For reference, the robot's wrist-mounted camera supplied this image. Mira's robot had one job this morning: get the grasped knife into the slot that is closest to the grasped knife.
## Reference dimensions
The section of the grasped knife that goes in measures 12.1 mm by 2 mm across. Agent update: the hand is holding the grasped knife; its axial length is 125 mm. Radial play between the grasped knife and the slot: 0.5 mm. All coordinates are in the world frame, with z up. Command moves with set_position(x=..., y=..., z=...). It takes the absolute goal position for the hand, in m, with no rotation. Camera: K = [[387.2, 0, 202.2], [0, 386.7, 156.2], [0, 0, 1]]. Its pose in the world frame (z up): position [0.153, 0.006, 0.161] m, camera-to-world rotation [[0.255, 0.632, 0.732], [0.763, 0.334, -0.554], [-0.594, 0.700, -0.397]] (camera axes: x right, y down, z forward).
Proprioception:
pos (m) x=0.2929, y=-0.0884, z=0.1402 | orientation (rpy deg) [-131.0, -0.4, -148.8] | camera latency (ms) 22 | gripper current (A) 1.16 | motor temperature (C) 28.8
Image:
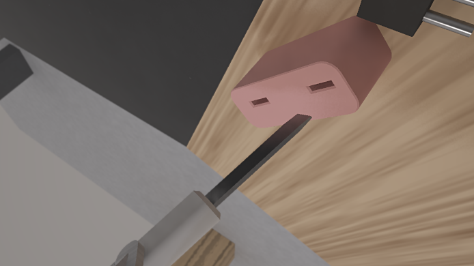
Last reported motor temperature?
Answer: 28.8 C
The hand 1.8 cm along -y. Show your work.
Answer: Now at x=0.2929, y=-0.0884, z=0.1402
Move by x=0.0000, y=-0.0180, z=0.0000
x: 0.2929 + 0.0000 = 0.2929
y: -0.0884 - 0.0180 = -0.1064
z: 0.1402 + 0.0000 = 0.1402
So: set_position(x=0.2929, y=-0.1064, z=0.1402)
